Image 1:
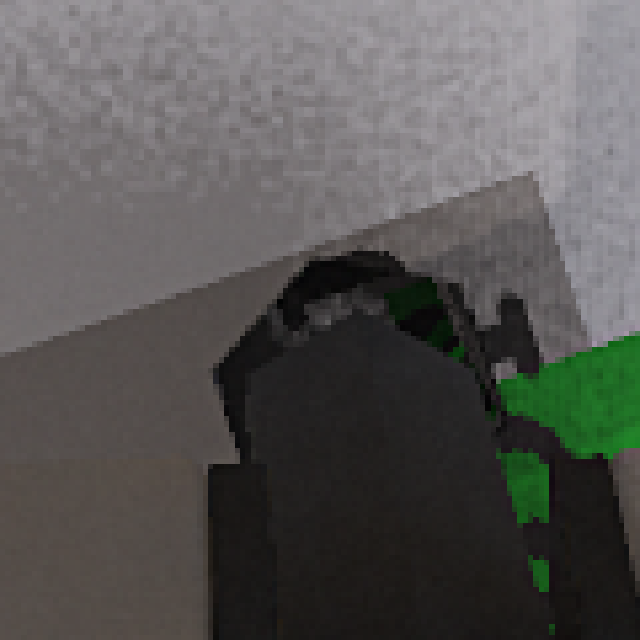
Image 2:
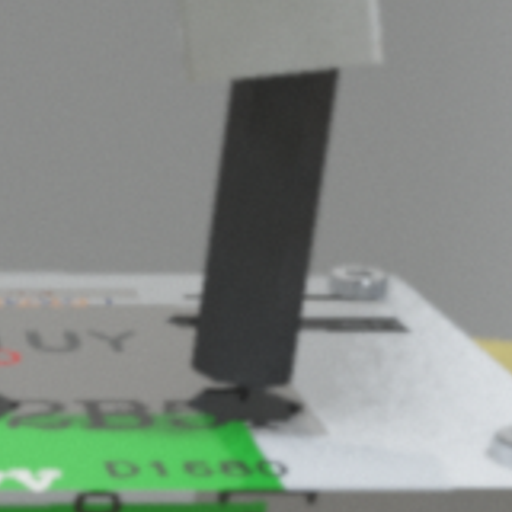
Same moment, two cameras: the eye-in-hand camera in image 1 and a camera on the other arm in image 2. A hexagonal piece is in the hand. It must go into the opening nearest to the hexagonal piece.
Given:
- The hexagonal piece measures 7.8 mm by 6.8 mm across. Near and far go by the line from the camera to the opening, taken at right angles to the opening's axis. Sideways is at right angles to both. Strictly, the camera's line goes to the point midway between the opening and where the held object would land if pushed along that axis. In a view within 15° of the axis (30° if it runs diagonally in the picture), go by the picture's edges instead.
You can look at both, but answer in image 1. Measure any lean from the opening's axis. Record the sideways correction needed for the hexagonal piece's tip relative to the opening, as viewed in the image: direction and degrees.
Left, 4°
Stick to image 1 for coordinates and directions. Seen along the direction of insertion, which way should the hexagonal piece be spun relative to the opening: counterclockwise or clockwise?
It should be spun counterclockwise.
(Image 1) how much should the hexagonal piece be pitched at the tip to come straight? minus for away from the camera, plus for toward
+6°
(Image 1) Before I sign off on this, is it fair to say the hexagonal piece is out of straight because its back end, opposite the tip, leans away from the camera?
No
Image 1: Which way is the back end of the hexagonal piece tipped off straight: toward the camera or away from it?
The back end is tipped toward the camera.
